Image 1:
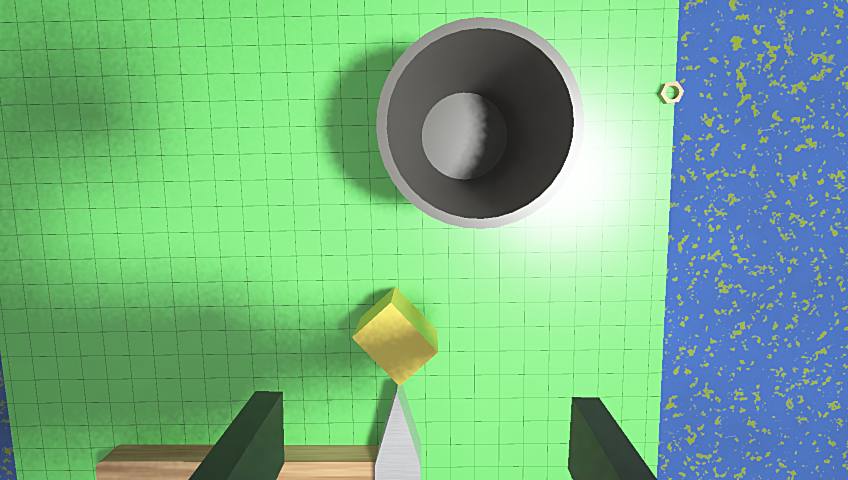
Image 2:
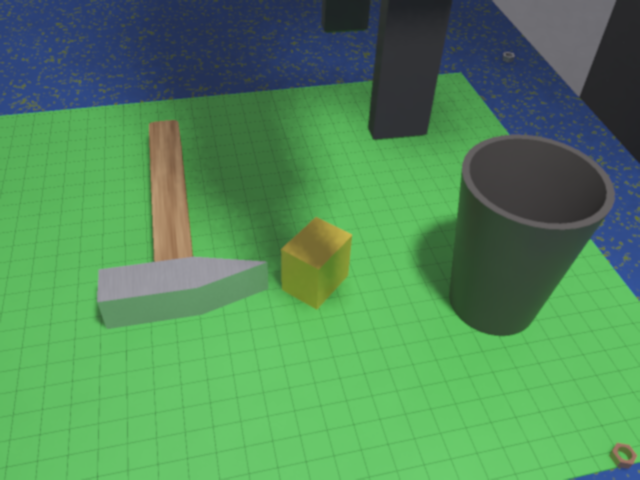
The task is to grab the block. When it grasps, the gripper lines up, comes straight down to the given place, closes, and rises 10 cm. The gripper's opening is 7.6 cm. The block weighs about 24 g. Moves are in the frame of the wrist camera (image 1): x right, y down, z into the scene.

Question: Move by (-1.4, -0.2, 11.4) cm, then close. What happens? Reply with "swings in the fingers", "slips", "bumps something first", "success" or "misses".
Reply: success

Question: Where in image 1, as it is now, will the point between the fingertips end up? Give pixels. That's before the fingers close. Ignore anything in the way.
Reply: (396, 342)

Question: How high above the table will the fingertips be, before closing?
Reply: 2.9 cm
